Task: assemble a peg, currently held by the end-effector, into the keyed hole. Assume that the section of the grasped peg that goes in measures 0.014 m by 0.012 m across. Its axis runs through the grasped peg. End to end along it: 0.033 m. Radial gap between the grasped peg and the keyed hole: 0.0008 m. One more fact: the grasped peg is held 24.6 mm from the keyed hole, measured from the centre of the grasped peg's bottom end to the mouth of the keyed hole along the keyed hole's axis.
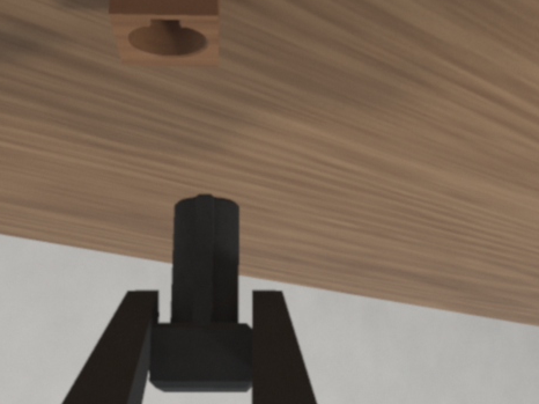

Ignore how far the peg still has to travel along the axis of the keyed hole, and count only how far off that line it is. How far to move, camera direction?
17 mm toward the camera.
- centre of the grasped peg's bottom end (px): [207, 203]
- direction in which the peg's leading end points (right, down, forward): [0.00, -0.94, 0.33]
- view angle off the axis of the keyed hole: 66.0°
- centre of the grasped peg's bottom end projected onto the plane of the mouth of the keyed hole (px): [209, 79]
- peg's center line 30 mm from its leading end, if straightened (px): [203, 372]
